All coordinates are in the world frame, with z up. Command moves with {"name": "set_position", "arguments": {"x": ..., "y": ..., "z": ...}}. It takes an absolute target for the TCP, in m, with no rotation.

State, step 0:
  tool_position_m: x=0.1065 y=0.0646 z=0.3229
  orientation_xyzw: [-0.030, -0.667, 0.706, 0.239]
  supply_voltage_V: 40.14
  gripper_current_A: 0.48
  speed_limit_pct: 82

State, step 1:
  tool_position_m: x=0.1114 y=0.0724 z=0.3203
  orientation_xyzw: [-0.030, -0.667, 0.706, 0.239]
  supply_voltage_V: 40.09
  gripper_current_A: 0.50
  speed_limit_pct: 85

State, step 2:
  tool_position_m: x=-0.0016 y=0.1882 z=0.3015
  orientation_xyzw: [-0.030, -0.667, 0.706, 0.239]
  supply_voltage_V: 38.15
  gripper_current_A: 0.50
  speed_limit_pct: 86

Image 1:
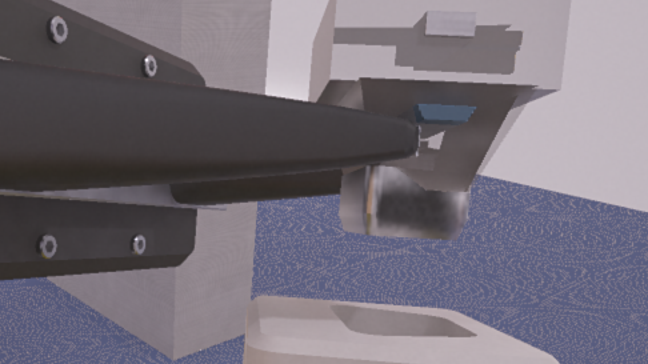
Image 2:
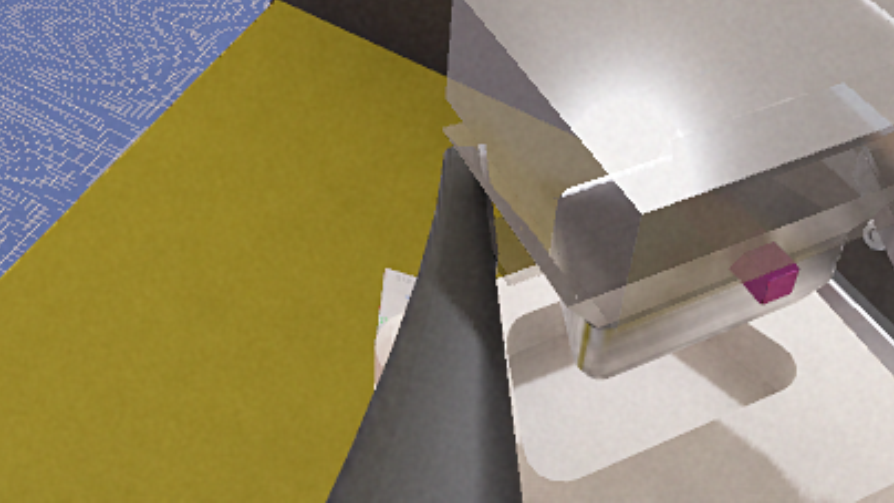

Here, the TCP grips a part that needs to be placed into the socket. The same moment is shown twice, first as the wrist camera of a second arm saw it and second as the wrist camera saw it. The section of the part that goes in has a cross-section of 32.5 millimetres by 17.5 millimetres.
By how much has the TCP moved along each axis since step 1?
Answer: x=-0.1130 y=0.1158 z=-0.0188
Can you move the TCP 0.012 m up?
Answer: {"name": "set_position", "arguments": {"x": -0.0016, "y": 0.1882, "z": 0.3135}}
